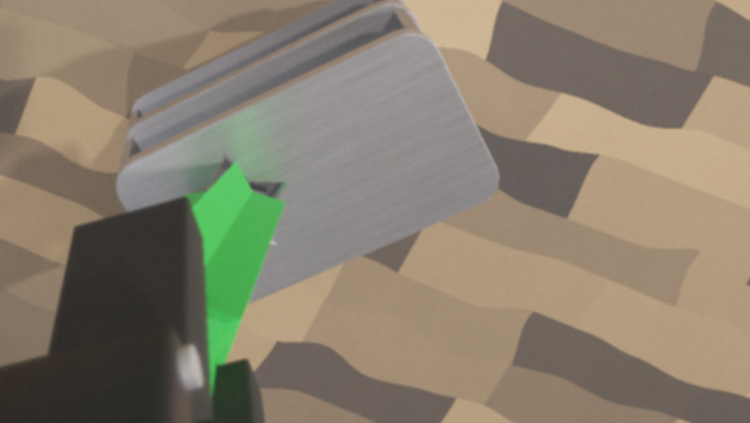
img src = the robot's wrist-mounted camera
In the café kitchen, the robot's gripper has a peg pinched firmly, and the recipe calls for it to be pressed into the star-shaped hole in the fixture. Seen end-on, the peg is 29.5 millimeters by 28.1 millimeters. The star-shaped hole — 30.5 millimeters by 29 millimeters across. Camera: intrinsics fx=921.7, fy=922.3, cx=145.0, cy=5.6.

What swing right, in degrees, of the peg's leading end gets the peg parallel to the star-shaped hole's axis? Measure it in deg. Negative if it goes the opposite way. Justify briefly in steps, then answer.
Leading end at (234, 213)
50 mm back along its center line: (210, 250)
If it were straight, that would be at (239, 315)
The difference has a component of 25.6 px left
At about 4.15 px/mm, that's 25.6 / 4.15 = 6.2 mm
Its back end leans asin(6.2 / 50) = 7° that way, so its leading end points right
Answer: -7
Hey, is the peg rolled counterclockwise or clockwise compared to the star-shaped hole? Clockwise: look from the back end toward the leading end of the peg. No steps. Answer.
clockwise
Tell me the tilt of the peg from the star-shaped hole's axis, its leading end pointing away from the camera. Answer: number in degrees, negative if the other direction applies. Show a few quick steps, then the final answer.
Leading end at (234, 213)
50 mm back along its center line: (210, 250)
If it were straight, that would be at (239, 315)
The difference has a component of 58.8 px towards the camera
At about 3.63 px/mm, that's 58.8 / 3.63 = 16.2 mm
Its back end leans asin(16.2 / 50) = 19° that way, so its leading end points away from the camera
Answer: 19
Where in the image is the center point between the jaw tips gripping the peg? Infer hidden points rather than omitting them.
(171, 314)
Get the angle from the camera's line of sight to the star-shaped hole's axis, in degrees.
28 degrees
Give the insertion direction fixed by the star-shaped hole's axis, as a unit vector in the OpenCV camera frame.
[0.07, -0.28, 0.96]
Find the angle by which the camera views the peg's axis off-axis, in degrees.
12 degrees
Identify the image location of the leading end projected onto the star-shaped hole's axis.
(234, 214)
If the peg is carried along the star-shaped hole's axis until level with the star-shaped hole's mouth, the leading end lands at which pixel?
(234, 206)
